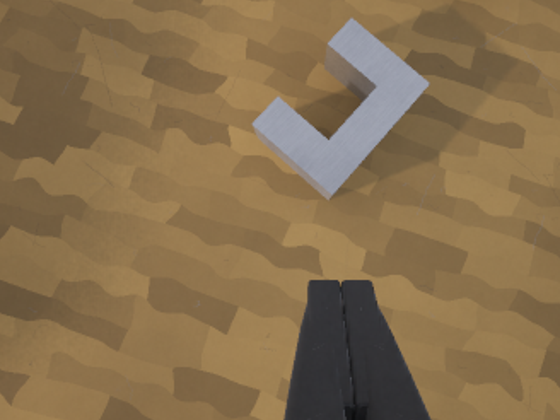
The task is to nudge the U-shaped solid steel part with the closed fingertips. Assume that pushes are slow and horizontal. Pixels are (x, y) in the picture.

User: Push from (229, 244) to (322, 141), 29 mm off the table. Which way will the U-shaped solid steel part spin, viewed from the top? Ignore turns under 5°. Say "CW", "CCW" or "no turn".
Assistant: no turn
